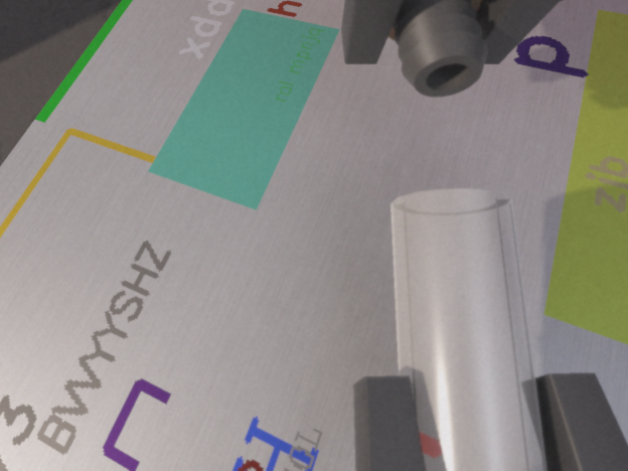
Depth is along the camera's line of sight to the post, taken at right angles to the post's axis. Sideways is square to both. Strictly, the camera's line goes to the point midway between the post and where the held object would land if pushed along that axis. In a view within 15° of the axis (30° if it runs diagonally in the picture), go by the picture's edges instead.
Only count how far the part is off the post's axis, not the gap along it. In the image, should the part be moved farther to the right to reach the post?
Yes

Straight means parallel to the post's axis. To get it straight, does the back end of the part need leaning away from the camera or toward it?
Toward the camera

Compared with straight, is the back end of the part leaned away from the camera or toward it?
Away from the camera

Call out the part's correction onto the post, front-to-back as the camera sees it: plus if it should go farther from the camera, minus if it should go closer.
-8.7 mm

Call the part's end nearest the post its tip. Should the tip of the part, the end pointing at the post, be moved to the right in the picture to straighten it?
No

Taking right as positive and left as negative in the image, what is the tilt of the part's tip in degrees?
8°

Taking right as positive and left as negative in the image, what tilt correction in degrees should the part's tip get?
-8°
